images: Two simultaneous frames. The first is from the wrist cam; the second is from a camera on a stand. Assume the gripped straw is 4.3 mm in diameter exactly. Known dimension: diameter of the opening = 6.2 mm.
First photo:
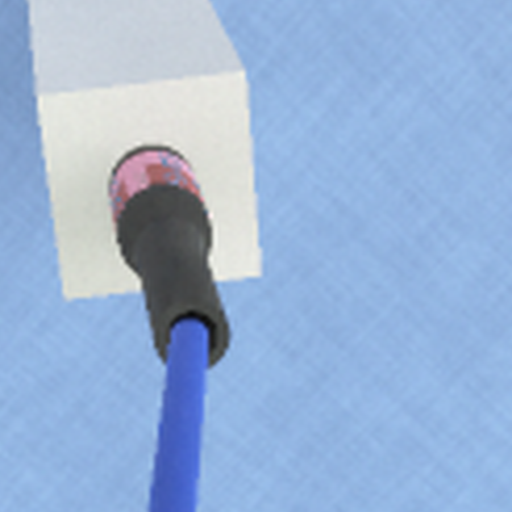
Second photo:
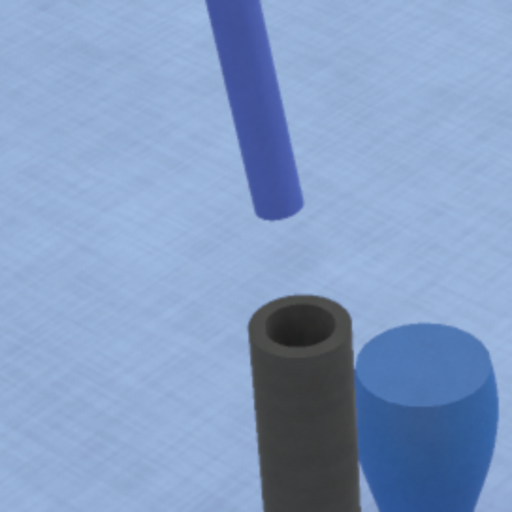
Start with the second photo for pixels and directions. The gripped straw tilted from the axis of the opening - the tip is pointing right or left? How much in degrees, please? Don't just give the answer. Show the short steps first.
Tip at (279, 206)
10 mm back along its center line: (256, 105)
If it were straight, that would be at (272, 105)
The difference has a component of 15.7 px left
At about 12.17 px/mm, that's 15.7 / 12.17 = 1.3 mm
Its rear end leans asin(1.3 / 10) = 7° that way, so its tip points right
Answer: Right, 7 degrees
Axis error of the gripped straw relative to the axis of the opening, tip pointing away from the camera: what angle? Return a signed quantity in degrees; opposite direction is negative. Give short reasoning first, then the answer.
If it were straight, the gripped straw would be seen about 56° from end-on
It's seen about 58° from end-on
Its rear end leans 58 - 56 = 2° farther from the camera, so its tip points closer to the camera
Answer: -2
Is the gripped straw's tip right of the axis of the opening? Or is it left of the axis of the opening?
Left
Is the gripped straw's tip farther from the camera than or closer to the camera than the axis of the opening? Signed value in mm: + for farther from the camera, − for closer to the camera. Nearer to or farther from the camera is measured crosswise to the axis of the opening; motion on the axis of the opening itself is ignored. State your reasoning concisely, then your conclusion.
The second photo: tip at (279, 206), opening at (300, 325)
The first photo: tip at (189, 339), opening at (192, 336)
Let g be the gap along the axis, d the offset away from the second photo's camera, and s the offset to the right in the second photo
s ≈ -1.1 mm
In the second photo it looks 10.2 mm out along the axis: 0.8 g + 0.6 d = 10.2
In the first photo it looks 0.2 mm out along the axis: 0.36 g - 0.91 d + 0.19 s = 0.2
Solving: g = 10.1 mm, d = 3.5 mm
Answer: 3.5
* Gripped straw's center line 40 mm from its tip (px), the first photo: (174, 487)
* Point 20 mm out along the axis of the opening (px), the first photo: (210, 404)
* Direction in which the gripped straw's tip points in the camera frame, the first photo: [0.02, -0.50, 0.86]
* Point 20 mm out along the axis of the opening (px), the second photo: (286, 128)
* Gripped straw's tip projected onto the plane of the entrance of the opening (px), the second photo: (285, 301)
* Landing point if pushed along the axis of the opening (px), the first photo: (181, 307)
